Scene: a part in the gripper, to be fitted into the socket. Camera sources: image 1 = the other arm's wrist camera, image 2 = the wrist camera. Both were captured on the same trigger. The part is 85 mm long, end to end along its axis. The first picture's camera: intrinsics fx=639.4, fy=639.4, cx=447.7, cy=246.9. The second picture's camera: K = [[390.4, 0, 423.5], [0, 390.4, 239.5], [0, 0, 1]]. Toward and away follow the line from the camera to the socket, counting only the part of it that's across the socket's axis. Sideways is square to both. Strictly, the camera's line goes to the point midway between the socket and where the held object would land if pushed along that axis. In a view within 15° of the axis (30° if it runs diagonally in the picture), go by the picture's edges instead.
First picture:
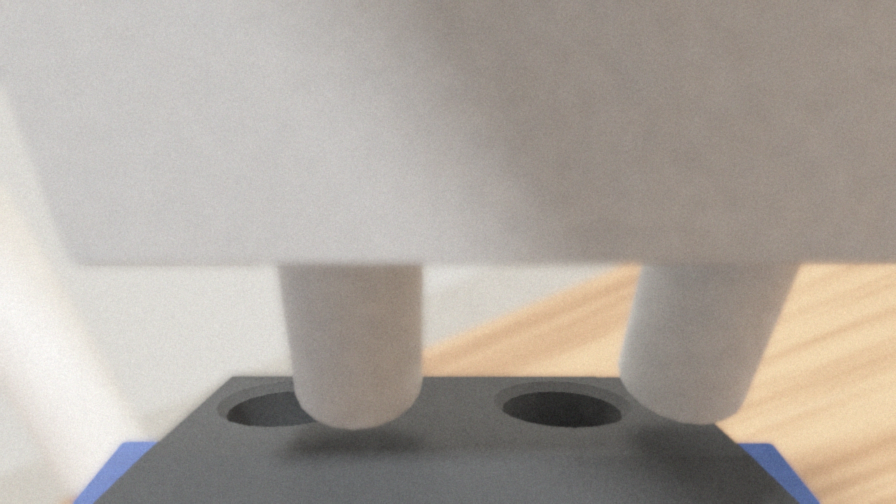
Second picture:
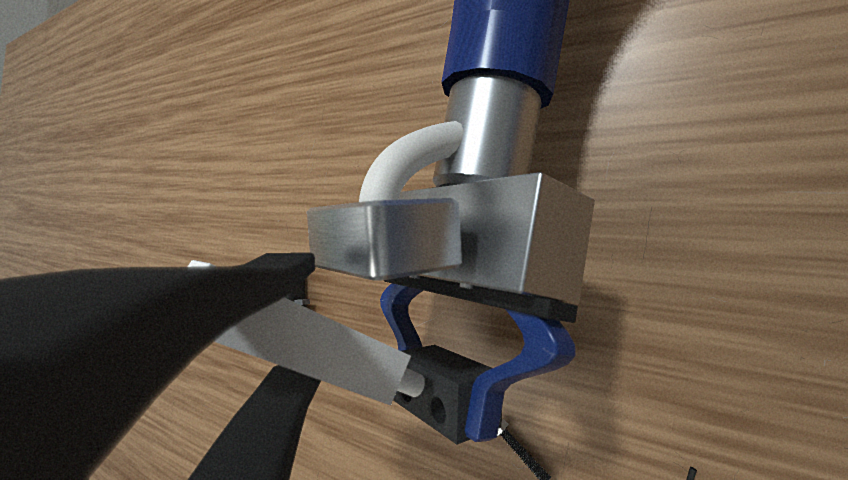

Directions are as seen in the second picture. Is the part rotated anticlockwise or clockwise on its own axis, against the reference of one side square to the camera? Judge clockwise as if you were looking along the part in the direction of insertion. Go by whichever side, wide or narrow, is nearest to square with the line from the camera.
clockwise
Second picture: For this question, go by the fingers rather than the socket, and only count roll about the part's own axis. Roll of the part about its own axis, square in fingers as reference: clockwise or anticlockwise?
anticlockwise
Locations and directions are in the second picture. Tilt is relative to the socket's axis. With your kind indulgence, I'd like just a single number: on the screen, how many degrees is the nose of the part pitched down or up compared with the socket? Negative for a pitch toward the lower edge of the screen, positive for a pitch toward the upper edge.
-26°
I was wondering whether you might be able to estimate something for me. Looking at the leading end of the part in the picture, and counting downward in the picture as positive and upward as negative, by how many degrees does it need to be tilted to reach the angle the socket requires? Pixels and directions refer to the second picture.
-26°
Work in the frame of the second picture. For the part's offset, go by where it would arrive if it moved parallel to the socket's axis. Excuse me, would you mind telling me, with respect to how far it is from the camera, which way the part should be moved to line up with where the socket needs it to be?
Nearer the camera
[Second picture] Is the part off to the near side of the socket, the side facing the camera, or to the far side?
far
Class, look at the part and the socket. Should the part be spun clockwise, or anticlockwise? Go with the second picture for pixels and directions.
clockwise
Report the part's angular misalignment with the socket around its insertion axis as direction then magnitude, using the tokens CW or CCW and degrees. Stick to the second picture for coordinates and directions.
CCW 3
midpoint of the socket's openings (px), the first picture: [424, 401]
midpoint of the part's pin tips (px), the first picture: [520, 383]
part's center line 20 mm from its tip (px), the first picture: [557, 101]
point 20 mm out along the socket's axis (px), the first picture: [424, 147]
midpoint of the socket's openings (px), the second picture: [419, 400]
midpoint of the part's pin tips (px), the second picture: [402, 378]
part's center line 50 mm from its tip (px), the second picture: [290, 331]
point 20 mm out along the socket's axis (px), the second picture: [374, 412]
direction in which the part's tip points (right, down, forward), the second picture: [0.72, 0.49, 0.50]
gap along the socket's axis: 3.8 mm
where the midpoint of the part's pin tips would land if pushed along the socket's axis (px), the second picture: [410, 376]
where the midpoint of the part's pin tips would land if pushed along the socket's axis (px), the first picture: [520, 437]
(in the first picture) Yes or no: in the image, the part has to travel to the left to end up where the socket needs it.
Yes
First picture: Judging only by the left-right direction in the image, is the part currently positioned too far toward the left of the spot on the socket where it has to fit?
No
